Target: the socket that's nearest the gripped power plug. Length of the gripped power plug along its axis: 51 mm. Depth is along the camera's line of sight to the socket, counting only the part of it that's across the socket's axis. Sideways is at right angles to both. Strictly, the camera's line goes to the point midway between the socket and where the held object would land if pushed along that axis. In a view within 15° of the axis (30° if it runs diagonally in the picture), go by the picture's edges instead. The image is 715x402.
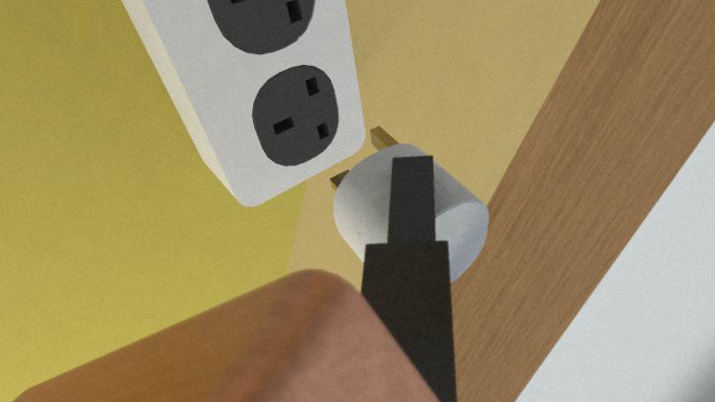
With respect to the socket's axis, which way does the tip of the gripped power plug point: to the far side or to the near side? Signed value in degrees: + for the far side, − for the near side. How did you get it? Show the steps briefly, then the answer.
If it were straight, the gripped power plug would be seen about 47° from end-on
It's seen about 46° from end-on
Its back end leans 47 - 46 = 1° to the near side, so its tip points to the far side
So: 1
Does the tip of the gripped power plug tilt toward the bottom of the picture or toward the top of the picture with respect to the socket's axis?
Up
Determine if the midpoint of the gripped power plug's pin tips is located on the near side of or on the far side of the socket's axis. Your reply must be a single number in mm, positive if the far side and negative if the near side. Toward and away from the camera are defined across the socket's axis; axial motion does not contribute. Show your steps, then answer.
Tip at (356, 168), socket at (299, 118)
Gap along the axis ≈ 44.2 mm
Pushed straight in, it lands at (296, 120)
Its miss has a component of 1.3 px to the near side
Scale that way ≈ 1.97 px/mm
Offset = 1.3 / 1.97 = 0.7 mm
So: -0.7
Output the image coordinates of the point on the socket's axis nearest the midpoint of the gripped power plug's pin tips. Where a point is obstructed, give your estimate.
(359, 166)
